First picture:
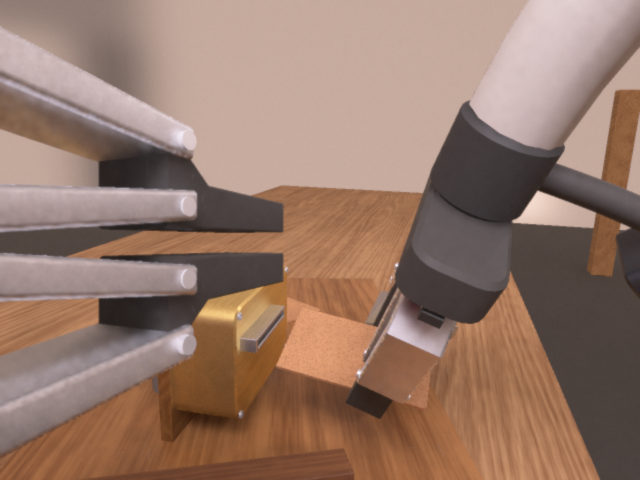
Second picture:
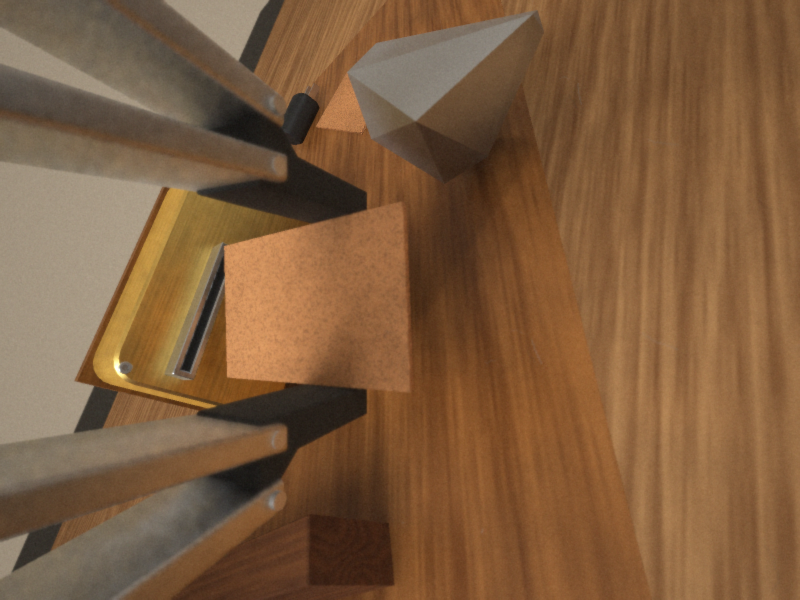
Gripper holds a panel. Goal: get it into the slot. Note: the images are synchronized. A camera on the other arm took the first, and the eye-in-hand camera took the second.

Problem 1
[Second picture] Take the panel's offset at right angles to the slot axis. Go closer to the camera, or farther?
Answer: Closer.
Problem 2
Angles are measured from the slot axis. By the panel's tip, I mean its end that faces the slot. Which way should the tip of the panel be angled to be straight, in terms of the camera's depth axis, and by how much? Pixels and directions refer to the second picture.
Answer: Away from the camera, 7°
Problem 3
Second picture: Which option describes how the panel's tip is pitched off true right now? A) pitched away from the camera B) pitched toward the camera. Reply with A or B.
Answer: B
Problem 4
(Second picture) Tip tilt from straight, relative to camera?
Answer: 7° toward the camera.
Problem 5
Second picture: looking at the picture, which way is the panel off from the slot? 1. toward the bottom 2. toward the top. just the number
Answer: 1
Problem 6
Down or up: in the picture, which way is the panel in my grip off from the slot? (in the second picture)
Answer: down
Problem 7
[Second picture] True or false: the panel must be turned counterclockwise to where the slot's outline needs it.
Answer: False
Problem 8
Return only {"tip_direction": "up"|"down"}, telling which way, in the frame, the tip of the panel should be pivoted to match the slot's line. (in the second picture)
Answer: {"tip_direction": "down"}
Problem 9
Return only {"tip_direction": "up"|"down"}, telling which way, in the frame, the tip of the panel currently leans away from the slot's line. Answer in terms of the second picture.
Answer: {"tip_direction": "up"}
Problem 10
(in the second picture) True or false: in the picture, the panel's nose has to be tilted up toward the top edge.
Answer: False
